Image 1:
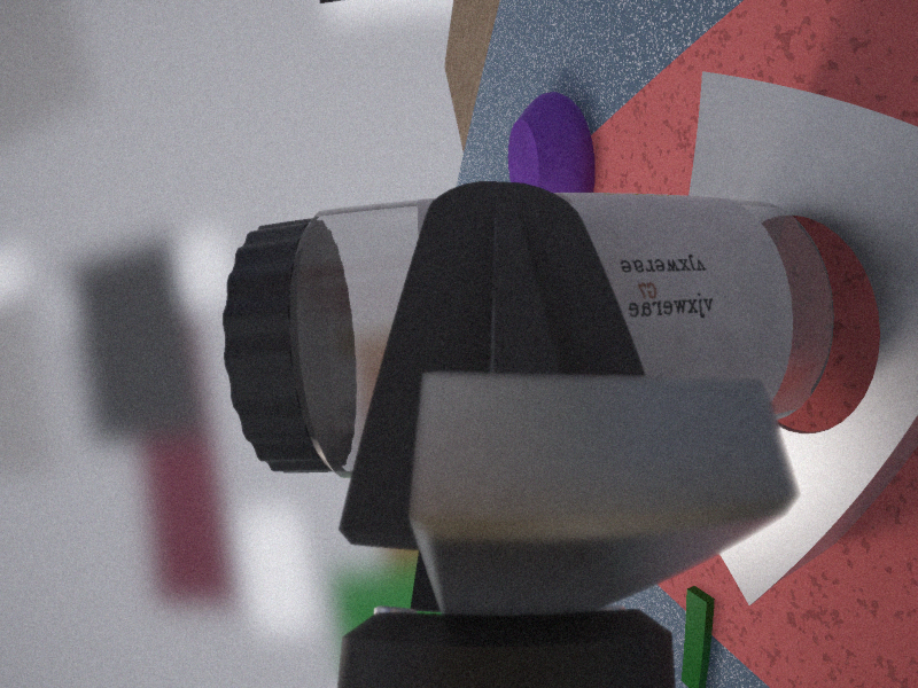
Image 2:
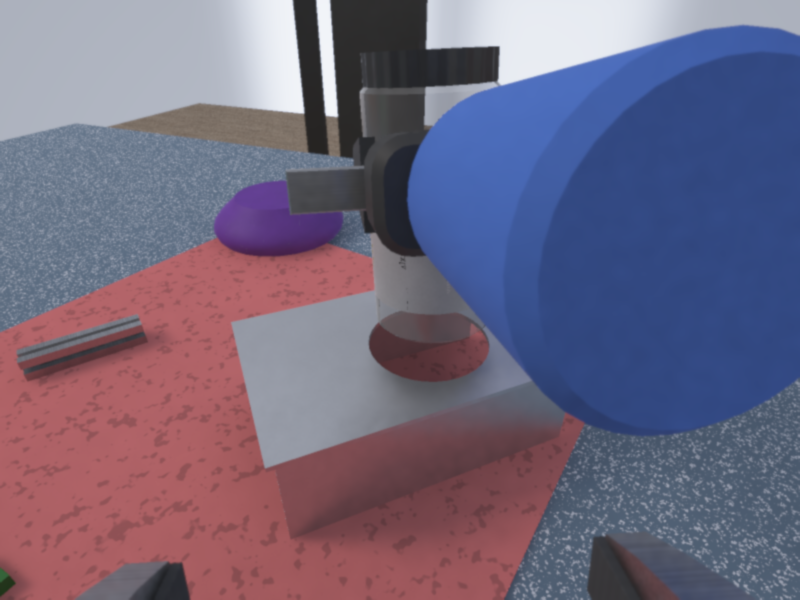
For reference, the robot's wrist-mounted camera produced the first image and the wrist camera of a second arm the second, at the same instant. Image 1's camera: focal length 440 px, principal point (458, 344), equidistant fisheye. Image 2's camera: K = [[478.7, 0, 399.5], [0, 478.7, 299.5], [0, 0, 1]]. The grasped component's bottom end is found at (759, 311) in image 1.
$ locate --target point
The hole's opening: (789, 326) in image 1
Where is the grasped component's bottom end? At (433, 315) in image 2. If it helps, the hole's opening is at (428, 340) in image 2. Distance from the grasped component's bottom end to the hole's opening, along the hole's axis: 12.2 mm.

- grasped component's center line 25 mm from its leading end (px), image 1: (684, 316)
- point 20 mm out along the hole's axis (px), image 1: (743, 336)
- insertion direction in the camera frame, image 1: [0.98, -0.15, 0.14]
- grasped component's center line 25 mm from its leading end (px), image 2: (433, 269)
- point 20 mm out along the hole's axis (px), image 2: (429, 308)
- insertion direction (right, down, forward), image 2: [0.00, 0.84, 0.54]
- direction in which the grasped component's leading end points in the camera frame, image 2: [0.05, 0.89, 0.45]
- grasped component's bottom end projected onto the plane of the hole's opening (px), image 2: (432, 334)
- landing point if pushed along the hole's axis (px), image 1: (785, 306)
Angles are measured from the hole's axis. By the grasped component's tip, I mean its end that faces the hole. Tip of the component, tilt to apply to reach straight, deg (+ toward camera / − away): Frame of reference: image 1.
-5°
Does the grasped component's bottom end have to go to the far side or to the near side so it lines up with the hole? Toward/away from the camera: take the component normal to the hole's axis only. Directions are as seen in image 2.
near side
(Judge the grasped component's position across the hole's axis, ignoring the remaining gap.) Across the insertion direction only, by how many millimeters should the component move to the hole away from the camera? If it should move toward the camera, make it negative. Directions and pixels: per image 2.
-5 mm
